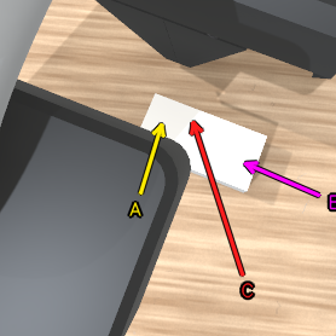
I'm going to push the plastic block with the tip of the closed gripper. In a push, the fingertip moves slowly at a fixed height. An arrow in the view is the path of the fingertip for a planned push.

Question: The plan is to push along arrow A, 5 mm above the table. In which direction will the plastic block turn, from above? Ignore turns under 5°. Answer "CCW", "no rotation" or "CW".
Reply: CW
